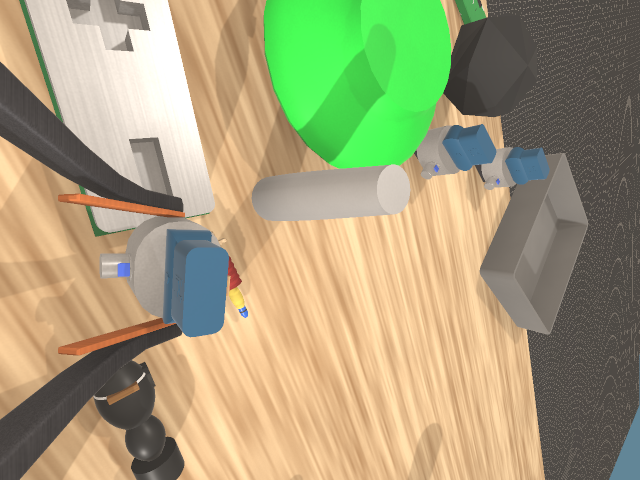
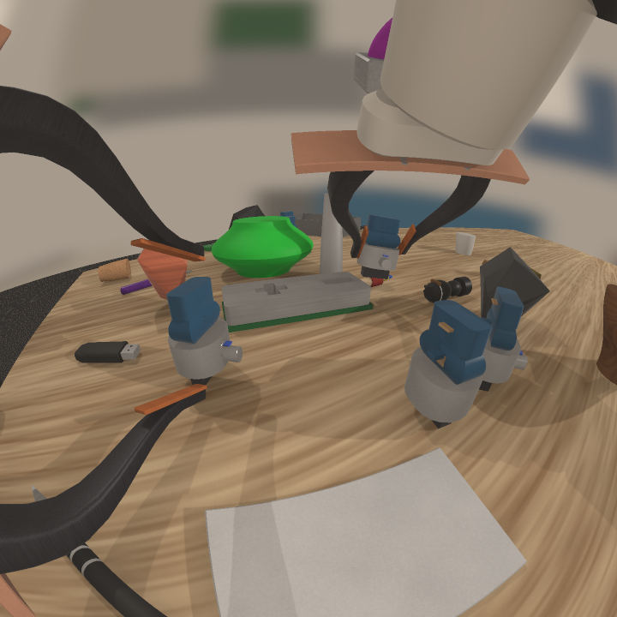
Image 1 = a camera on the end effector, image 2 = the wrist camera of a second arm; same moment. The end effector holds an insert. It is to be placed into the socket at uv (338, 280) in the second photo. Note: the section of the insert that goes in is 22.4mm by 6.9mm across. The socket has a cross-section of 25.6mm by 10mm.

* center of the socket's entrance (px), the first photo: (153, 172)
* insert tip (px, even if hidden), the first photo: (161, 254)
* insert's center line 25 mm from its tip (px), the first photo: (180, 270)
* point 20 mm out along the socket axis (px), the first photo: (164, 167)
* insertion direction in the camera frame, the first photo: [-0.59, -0.09, 0.80]
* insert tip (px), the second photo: (374, 276)
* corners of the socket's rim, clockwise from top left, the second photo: (321, 280), (349, 277), (355, 281), (325, 284)
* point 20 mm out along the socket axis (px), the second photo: (339, 256)
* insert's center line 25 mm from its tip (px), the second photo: (379, 247)
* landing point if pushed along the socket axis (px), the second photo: (374, 279)
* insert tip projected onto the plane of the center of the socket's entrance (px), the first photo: (160, 254)
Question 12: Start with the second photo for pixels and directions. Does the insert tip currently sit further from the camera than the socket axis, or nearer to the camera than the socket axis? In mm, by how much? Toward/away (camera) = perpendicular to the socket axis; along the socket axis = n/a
further, 11.2 mm
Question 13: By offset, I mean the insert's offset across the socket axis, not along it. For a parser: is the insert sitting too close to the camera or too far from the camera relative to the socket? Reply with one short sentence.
It is too far from the camera.
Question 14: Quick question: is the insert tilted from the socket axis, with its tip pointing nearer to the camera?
yes
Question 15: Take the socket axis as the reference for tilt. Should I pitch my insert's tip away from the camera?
Yes.
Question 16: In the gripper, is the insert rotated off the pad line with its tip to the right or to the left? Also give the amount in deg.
left, 11°
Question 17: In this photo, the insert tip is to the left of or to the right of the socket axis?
right
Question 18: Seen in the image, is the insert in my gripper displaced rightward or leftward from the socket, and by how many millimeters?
Rightward, 29.2 mm
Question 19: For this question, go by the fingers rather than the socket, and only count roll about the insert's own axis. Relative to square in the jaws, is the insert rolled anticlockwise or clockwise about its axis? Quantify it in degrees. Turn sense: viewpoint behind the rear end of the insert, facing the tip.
0°
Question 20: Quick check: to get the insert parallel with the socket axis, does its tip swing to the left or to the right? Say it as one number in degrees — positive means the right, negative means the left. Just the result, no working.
6
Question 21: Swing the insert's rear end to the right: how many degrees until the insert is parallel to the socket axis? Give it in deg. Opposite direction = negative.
-6
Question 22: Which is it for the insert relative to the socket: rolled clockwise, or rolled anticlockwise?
clockwise
